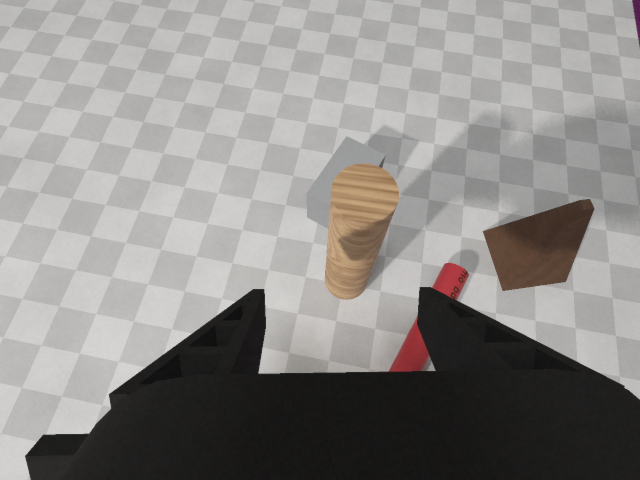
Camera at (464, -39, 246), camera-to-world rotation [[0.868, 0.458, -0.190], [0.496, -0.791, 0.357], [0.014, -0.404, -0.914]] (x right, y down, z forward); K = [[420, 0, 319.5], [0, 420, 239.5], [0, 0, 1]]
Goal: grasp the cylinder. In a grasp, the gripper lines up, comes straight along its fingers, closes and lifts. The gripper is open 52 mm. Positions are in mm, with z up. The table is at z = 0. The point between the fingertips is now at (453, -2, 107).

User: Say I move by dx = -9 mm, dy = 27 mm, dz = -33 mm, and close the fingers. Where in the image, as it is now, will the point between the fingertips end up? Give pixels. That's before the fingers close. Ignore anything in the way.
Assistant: (348, 263)

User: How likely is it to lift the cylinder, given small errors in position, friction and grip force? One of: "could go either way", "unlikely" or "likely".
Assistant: unlikely
